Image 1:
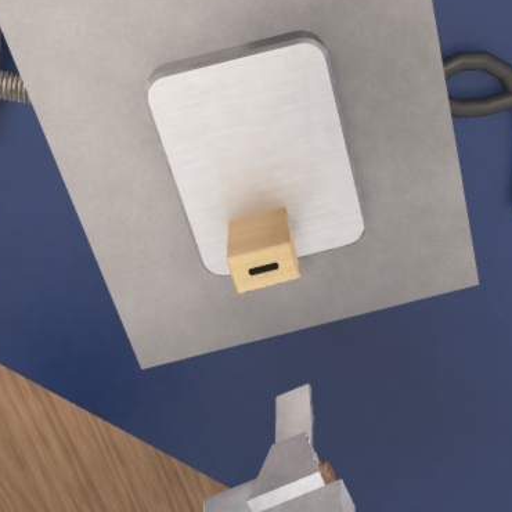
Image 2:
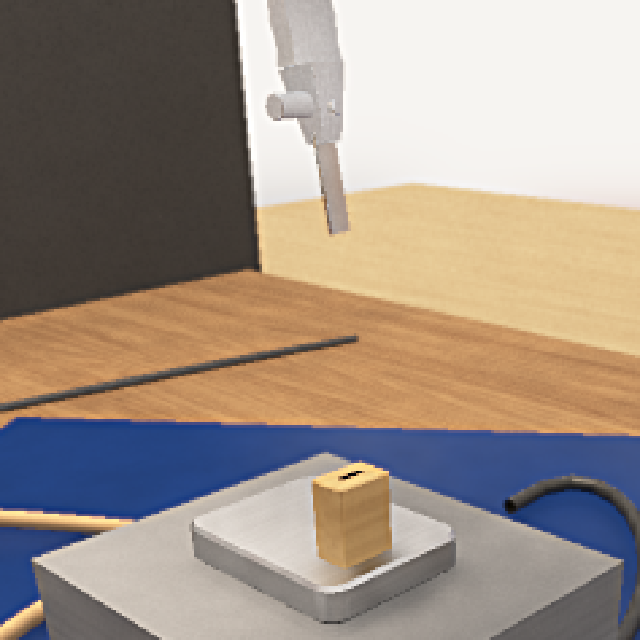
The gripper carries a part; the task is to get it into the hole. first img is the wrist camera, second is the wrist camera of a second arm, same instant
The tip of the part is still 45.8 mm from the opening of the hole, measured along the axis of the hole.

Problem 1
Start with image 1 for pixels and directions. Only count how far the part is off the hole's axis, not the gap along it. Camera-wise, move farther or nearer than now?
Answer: Farther
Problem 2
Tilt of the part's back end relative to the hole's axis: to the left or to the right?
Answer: left
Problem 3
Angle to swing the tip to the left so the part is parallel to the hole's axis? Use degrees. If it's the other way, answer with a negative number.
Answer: 2
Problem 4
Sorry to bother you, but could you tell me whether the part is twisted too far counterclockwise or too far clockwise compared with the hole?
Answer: Counterclockwise
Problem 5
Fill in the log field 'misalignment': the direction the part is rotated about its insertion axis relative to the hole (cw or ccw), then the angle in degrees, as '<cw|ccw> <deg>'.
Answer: ccw 9
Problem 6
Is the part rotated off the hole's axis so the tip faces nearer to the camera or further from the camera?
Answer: further
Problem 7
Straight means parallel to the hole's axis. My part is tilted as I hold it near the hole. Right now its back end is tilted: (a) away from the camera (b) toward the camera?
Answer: b
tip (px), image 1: (293, 392)
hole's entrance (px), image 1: (263, 269)
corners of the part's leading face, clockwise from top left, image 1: (275, 396), (309, 383), (311, 387), (277, 401)
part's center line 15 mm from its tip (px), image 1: (294, 449)
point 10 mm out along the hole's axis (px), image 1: (264, 294)
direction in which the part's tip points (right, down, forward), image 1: [-0.06, -0.24, 0.97]
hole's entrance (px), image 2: (350, 475)
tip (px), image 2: (340, 232)
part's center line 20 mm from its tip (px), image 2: (319, 114)
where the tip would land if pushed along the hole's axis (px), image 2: (352, 463)
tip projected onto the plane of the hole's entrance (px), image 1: (279, 246)
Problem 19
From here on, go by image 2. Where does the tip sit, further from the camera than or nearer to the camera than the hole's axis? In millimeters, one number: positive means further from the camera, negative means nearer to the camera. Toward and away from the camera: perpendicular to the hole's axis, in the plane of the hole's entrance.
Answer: 6
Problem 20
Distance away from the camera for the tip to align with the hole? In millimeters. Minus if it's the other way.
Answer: -6
